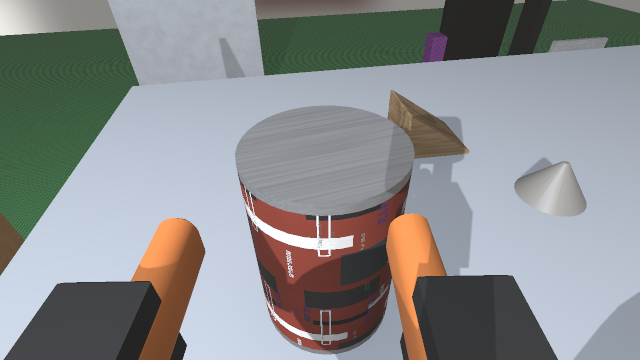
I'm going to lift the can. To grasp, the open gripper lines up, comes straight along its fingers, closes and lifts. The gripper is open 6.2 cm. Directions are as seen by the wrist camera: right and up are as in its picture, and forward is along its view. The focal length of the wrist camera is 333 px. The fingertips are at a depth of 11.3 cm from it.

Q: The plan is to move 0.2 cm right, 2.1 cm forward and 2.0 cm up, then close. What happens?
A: A finger hits the can on the way in.

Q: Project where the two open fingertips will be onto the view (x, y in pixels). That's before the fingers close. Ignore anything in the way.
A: (226, 177) and (381, 174)
